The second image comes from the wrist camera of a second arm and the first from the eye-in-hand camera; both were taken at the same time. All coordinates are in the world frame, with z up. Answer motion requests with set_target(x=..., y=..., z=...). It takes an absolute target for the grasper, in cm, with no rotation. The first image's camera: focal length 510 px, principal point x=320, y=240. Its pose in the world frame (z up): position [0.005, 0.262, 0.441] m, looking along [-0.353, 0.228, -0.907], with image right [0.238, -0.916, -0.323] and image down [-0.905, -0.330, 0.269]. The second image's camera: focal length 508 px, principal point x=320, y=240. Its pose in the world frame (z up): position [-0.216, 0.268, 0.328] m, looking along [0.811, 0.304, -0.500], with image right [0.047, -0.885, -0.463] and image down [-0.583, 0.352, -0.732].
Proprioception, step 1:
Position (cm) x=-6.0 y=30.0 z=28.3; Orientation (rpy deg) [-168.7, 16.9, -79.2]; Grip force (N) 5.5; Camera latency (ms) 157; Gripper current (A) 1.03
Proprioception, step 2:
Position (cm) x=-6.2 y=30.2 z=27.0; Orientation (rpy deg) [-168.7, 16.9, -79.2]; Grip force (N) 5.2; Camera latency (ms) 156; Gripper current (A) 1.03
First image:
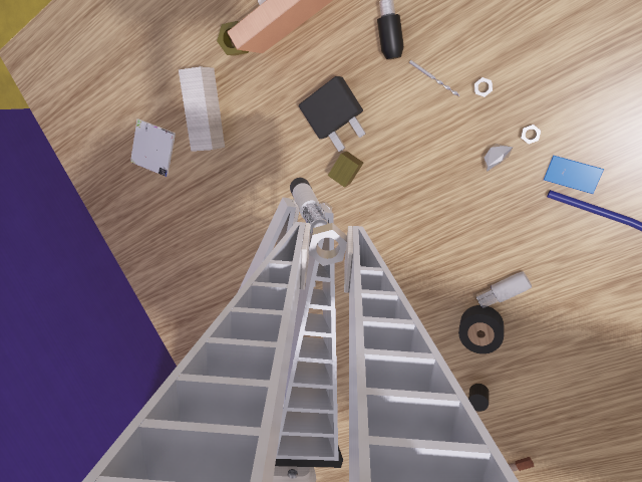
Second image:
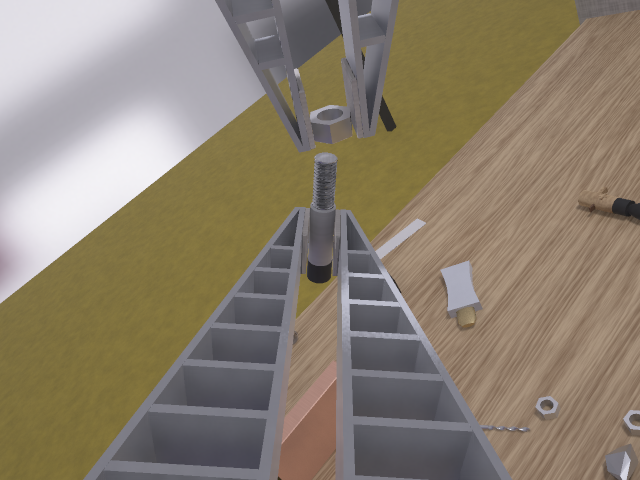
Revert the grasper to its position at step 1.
set_target(x=-6.0, y=30.0, z=28.3)
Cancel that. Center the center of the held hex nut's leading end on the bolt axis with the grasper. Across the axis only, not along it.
set_target(x=-6.1, y=30.3, z=27.1)
